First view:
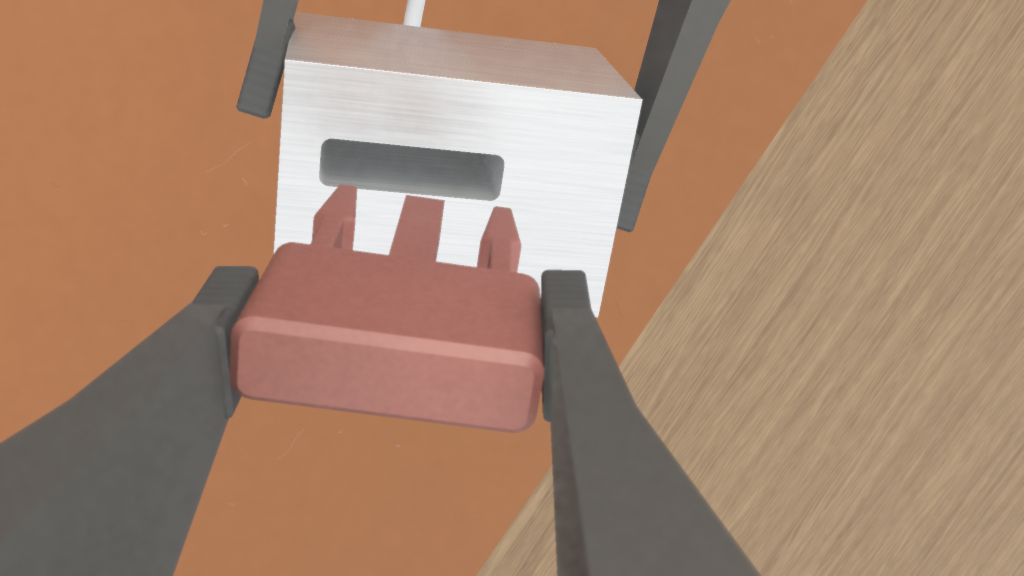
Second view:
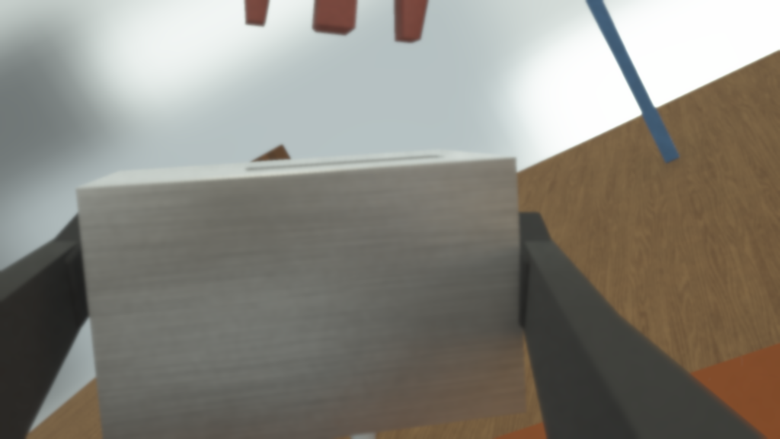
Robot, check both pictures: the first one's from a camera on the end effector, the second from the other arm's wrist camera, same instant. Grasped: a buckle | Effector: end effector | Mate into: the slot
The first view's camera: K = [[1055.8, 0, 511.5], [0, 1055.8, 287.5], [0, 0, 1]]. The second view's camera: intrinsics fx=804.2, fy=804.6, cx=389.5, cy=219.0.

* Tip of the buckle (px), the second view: (332, 32)
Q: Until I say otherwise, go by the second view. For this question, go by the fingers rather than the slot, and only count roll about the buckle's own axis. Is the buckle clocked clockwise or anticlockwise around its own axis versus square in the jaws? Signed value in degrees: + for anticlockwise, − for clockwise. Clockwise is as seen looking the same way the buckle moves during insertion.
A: -8
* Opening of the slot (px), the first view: (412, 170)
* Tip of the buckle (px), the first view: (423, 217)
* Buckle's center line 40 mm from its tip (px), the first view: (391, 352)
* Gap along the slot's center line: 18.0 mm
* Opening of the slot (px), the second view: (345, 162)
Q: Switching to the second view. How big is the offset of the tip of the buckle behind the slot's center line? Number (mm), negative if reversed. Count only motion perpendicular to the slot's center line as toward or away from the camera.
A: 0.3
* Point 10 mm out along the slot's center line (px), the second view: (340, 90)
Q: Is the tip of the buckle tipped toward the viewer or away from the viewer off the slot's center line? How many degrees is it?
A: 0 degrees
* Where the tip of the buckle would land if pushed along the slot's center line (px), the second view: (341, 162)
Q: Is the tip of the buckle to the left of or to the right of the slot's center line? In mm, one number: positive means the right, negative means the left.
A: -0.5
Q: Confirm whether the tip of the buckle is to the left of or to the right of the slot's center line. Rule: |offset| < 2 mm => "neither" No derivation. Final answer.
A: neither
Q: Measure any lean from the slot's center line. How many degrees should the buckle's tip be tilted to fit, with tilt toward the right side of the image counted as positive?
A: 8°
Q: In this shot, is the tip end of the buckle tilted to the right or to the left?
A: It's tilted to the left.
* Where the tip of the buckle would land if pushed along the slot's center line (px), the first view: (415, 173)
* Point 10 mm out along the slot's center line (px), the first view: (416, 193)
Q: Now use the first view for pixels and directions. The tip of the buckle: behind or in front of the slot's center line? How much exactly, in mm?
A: Behind, 0.5 mm
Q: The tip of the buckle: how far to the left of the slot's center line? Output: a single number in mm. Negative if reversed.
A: -0.4
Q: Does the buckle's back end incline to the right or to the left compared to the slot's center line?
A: Left
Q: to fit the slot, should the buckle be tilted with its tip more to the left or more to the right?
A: left
